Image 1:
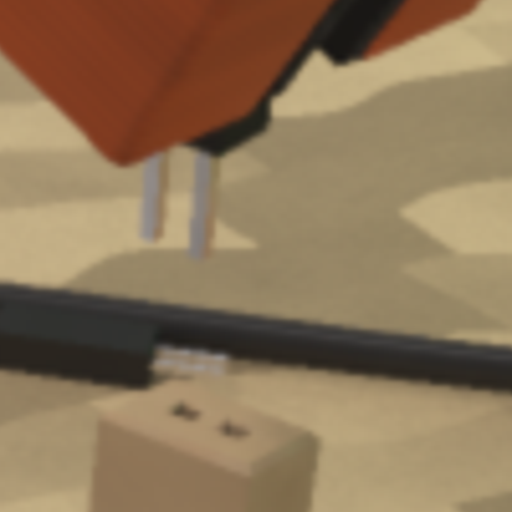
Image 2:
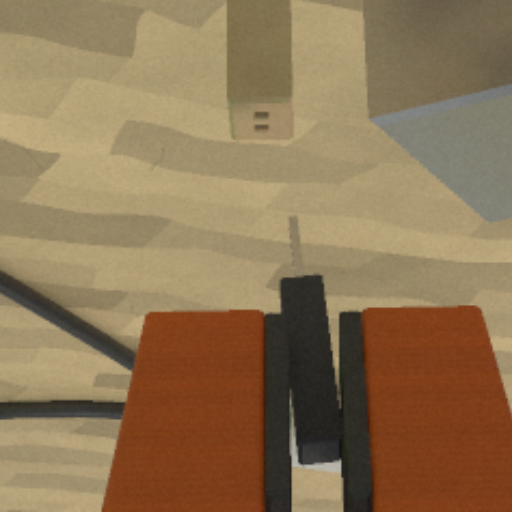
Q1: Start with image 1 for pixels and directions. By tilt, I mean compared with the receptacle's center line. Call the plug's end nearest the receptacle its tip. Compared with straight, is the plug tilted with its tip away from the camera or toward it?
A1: It's tilted with its tip away from the camera.

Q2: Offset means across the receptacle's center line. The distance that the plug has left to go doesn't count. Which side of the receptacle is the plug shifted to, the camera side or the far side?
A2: The camera side, 1.5 mm.

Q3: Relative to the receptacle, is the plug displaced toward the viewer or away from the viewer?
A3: Toward the viewer

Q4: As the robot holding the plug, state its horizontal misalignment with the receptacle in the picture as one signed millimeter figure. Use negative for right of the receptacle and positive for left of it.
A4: +2.4 mm

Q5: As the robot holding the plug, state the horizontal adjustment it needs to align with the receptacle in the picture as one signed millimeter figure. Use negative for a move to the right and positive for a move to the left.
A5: -2.4 mm

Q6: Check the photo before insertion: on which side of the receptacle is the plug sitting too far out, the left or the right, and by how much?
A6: The left, 2.4 mm
